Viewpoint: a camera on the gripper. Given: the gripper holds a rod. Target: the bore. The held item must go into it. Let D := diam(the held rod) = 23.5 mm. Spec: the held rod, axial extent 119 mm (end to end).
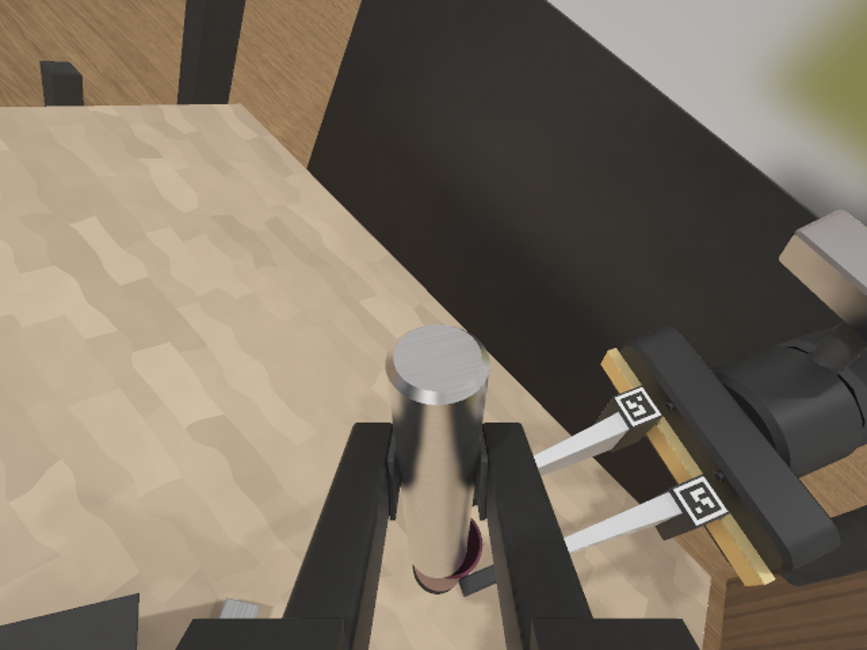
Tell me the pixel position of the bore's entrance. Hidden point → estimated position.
(450,542)

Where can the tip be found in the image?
(437,547)

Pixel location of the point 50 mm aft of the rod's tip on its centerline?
(437,493)

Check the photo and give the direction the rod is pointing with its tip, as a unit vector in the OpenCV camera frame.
[0.00, 0.72, 0.70]

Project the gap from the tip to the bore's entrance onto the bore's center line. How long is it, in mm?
Unclear from nearly end-on: roughly 0 to 13 mm. A side view would help.

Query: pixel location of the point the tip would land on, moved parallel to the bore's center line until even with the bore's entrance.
(437,548)

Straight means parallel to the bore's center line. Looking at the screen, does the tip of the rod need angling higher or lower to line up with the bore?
Higher

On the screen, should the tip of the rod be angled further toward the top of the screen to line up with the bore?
Yes

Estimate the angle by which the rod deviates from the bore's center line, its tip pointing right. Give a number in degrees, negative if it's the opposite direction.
4.4

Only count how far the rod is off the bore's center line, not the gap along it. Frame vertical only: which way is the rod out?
Toward the bottom

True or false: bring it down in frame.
False
